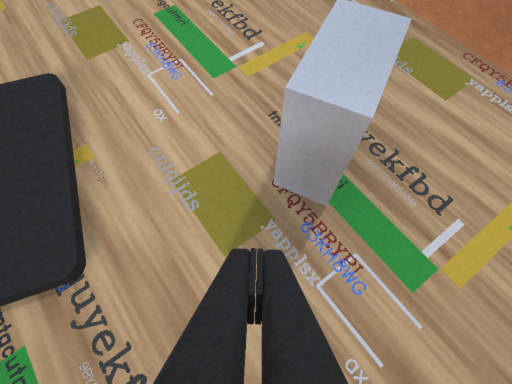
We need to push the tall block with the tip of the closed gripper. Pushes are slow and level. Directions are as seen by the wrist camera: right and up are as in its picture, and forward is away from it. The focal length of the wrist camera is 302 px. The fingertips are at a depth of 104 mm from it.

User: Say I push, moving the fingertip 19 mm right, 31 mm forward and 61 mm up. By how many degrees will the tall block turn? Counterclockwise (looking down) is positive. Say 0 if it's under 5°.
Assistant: -11

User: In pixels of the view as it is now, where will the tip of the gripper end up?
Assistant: [298, 109]

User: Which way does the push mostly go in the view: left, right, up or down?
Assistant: up

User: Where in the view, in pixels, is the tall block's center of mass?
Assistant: [331, 114]
